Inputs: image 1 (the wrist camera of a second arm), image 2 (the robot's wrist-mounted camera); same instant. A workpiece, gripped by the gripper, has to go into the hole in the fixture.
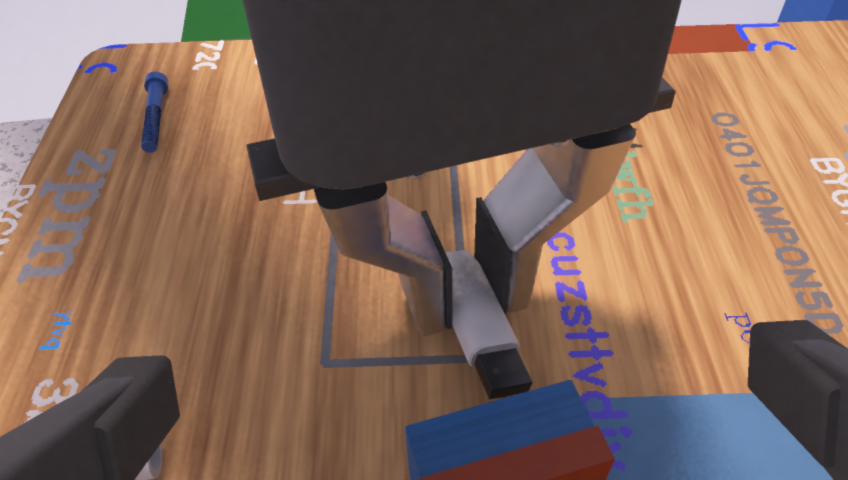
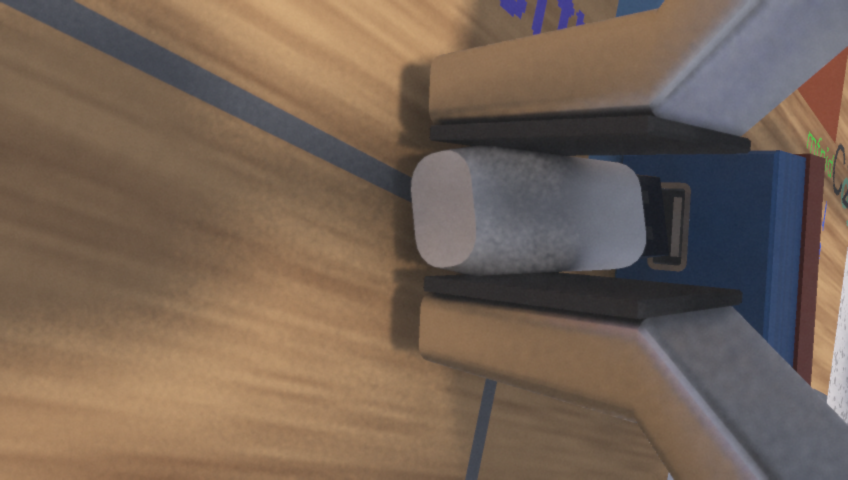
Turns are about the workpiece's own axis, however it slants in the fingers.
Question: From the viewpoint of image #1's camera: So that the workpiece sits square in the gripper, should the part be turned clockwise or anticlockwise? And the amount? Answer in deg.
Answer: 10° anticlockwise
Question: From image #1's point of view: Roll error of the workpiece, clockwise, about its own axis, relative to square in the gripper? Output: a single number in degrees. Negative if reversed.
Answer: 10
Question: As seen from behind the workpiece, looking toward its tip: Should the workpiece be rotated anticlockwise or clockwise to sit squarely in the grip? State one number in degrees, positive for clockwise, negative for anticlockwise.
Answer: 10
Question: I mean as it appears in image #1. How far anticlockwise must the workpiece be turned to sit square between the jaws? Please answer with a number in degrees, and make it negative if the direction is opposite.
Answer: 10
